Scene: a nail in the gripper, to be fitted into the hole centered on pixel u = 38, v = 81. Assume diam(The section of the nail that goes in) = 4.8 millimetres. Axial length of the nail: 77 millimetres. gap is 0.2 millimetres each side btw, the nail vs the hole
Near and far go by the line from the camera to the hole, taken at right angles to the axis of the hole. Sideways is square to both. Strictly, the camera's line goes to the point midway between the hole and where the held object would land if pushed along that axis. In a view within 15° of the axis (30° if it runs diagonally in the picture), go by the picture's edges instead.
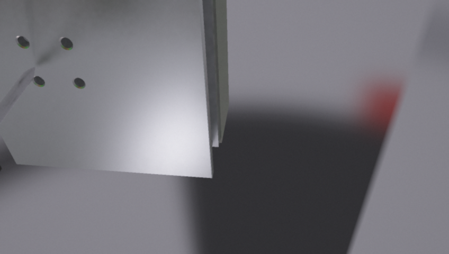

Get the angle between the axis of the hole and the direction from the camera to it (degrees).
46

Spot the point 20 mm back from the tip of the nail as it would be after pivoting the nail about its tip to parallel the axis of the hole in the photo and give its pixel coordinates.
(10, 91)

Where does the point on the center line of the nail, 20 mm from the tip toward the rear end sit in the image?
(16, 91)

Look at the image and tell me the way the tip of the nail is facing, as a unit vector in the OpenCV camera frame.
[-0.01, -0.63, 0.77]

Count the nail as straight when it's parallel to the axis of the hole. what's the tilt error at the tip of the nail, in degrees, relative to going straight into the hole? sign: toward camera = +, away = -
-6°

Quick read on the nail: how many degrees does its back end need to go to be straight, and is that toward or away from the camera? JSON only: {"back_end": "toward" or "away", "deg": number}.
{"back_end": "away", "deg": 6}

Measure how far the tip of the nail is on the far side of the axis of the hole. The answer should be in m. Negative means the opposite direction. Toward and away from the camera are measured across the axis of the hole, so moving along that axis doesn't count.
-0.007

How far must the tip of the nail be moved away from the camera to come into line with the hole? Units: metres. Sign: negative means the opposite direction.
0.007

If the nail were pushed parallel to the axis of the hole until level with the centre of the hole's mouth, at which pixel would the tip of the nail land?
(35, 66)

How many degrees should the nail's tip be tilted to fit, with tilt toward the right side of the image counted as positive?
5°

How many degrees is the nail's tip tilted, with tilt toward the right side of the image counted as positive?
-5°

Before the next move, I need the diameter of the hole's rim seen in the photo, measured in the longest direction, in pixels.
12

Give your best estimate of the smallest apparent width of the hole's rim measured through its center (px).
8

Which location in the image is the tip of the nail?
(34, 67)

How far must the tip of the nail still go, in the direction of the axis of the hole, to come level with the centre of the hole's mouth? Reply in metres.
0.001 m

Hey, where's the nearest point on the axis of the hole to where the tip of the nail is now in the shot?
(37, 82)
